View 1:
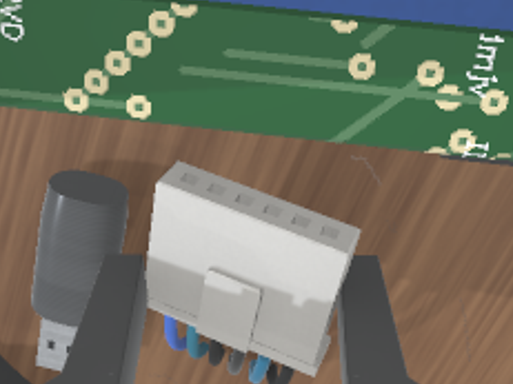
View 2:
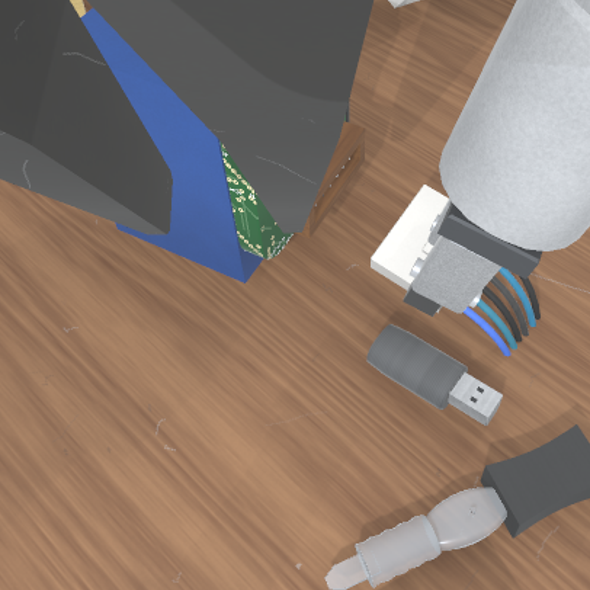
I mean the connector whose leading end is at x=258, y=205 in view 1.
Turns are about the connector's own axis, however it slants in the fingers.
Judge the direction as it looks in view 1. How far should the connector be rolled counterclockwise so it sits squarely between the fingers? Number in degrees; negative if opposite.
20

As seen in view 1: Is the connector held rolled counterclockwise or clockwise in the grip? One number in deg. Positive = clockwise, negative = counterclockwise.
20
